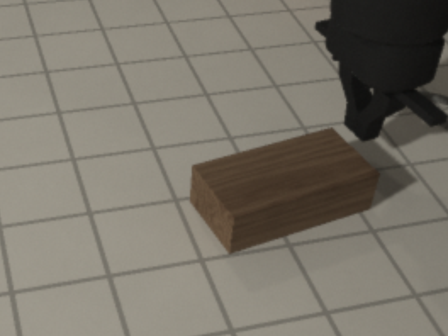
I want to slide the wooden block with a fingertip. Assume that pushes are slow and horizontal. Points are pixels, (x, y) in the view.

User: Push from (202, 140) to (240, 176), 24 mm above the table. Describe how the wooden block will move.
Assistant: It slides, and turns counterclockwise by about 20° (seen from above).
